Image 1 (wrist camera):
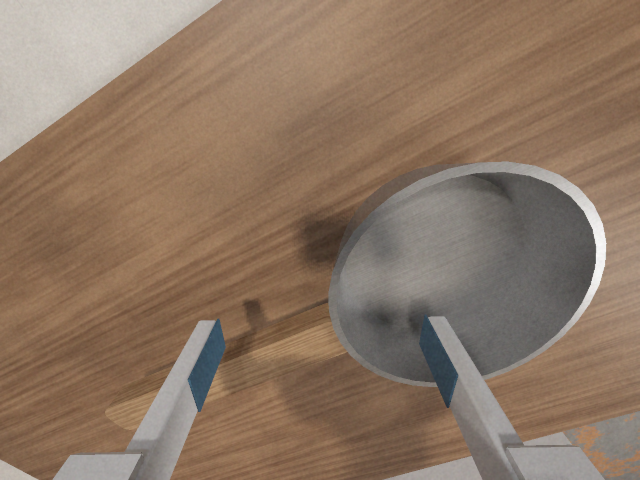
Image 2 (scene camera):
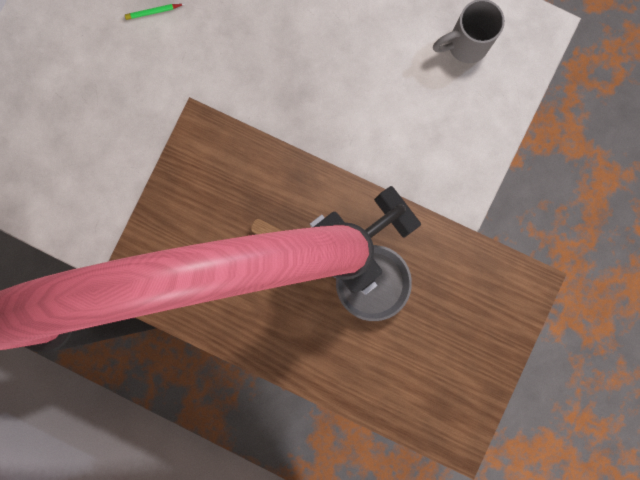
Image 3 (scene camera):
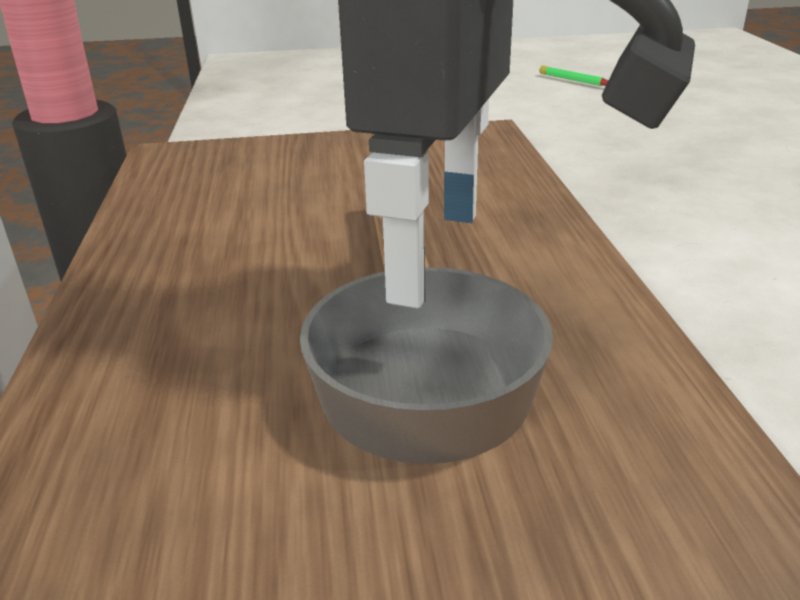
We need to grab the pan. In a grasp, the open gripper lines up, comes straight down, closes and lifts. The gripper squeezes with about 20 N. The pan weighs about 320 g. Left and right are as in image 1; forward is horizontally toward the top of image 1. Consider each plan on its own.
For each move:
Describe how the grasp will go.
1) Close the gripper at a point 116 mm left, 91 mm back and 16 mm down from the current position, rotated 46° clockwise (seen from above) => It slips out as the fingers close.
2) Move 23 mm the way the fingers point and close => It swings in the fingers, since they grip too far from its center of mass.
